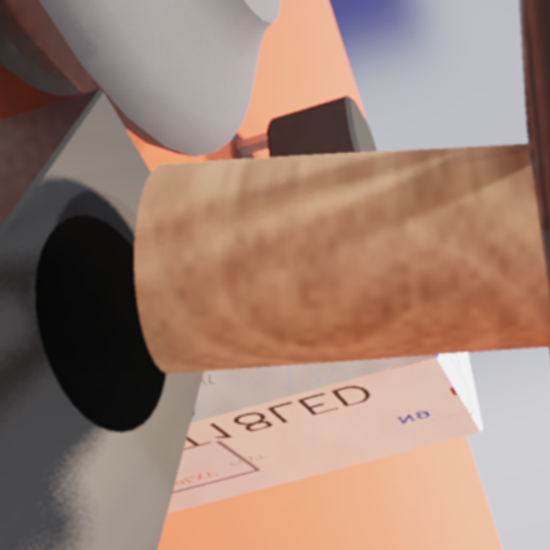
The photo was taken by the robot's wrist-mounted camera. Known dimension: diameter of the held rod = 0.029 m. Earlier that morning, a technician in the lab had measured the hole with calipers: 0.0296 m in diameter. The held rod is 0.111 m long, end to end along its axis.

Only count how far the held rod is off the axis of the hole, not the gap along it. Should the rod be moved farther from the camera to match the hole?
No

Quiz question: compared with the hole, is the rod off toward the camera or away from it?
Away from it

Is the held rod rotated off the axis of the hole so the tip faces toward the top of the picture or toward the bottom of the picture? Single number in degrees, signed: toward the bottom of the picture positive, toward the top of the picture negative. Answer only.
-13

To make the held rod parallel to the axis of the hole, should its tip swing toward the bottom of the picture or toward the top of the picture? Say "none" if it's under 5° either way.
down

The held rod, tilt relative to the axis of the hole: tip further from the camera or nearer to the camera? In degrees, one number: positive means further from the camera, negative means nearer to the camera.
-9

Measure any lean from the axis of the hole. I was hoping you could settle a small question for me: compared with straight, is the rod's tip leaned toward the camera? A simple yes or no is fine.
Yes
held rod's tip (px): (171, 267)
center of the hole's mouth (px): (109, 320)
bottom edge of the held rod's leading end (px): (176, 371)
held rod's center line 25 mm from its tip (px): (351, 256)
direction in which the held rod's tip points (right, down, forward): [-1.00, 0.06, -0.06]
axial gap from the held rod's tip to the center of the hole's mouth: 8.2 mm
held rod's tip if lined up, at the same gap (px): (165, 304)
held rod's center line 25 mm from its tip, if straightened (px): (341, 218)
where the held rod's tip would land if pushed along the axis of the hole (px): (117, 283)
